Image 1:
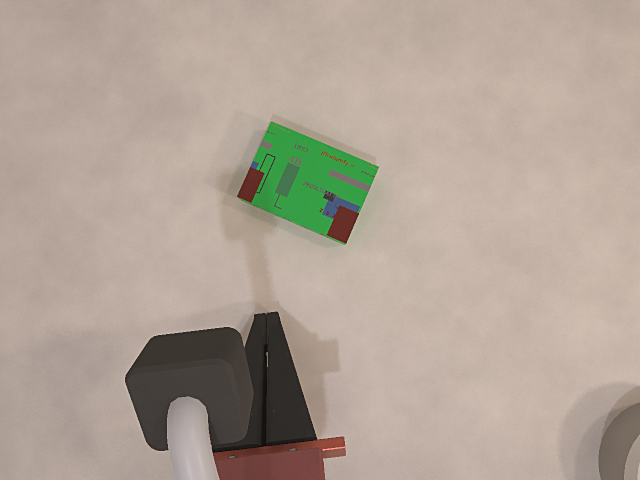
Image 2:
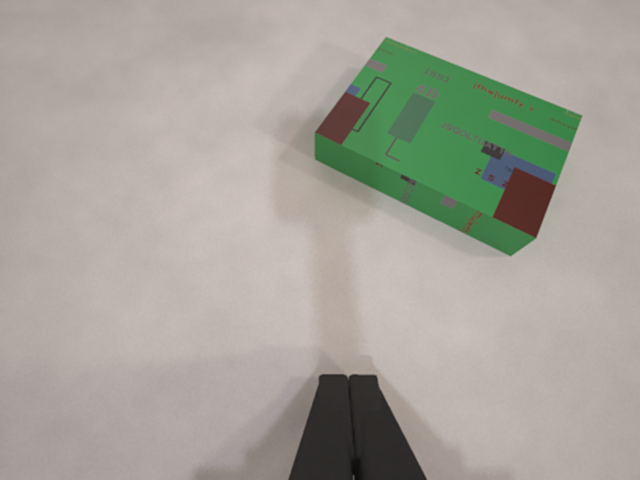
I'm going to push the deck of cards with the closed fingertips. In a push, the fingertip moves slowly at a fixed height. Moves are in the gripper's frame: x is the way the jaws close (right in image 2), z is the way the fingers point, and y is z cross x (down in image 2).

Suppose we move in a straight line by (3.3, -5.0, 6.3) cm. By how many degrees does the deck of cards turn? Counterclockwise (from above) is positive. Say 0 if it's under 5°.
0

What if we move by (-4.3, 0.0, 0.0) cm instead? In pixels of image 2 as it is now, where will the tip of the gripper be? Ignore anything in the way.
(212, 386)

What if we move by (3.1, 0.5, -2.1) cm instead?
(464, 461)
